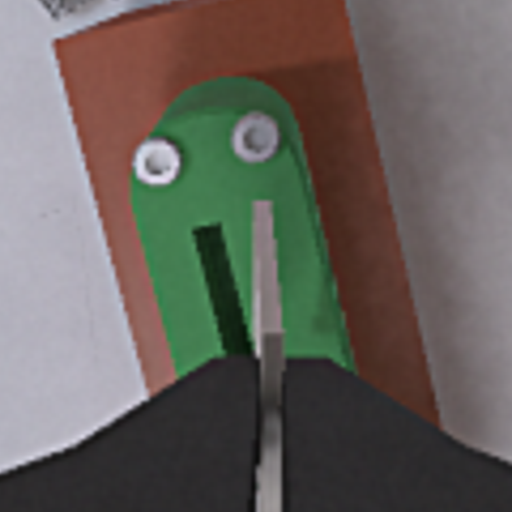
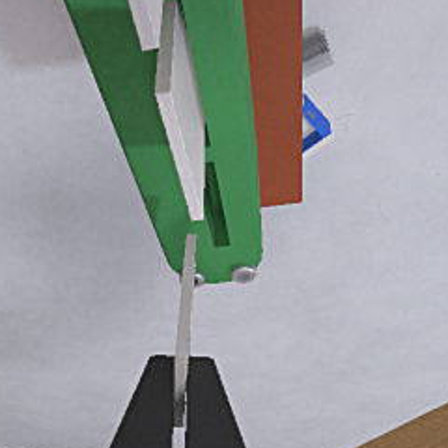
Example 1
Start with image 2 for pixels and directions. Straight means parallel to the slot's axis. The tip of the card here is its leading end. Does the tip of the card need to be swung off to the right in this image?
No.
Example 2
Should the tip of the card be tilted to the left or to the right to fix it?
The tip should be tilted to the left.
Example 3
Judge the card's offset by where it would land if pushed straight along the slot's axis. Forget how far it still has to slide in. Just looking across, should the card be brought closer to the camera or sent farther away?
closer
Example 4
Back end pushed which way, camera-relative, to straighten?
Away from the camera.
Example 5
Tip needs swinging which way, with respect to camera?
Toward the camera.
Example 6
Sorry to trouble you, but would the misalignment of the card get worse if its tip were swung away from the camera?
Yes
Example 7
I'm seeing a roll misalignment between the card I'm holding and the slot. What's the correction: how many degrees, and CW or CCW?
13.5° CCW
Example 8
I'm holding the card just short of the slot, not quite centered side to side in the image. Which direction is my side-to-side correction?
Rightward.
